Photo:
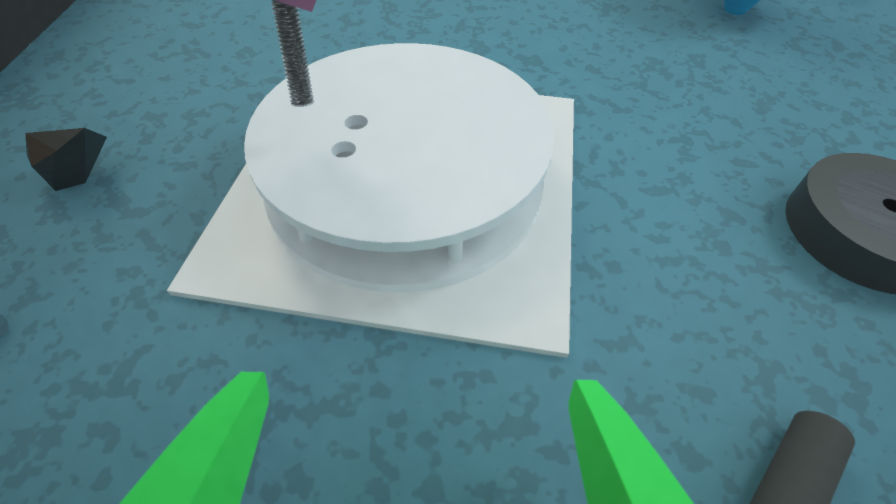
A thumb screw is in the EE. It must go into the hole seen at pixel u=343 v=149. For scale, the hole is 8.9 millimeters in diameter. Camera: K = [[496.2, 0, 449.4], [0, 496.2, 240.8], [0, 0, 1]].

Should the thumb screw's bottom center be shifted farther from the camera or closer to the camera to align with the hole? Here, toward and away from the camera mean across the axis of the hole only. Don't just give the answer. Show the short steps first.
Bottom at (302, 103), hole at (343, 149)
Gap along the axis ≈ 16.7 mm
Pushed straight in, it lands at (312, 142)
Its miss has a component of 12.4 px farther from the camera
Scale that way ≈ 1.8 px/mm
Offset = 12.4 / 1.8 = 6.9 mm
Final answer: closer
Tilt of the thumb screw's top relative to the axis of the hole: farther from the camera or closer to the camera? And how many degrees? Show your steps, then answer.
If it were straight, the thumb screw would be seen about 56° from end-on
It's seen about 73° from end-on
Its top leans 73 - 56 = 17° farther from the camera, so its bottom points closer to the camera
Final answer: farther, 17 degrees
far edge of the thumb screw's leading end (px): (302, 100)
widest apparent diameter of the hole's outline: 25 px
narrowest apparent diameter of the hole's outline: 16 px
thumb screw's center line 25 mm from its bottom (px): (288, 23)
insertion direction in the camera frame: [-0.01, 0.63, 0.78]
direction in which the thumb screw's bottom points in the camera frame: [0.02, 0.84, 0.55]
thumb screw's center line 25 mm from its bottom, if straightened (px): (284, 32)
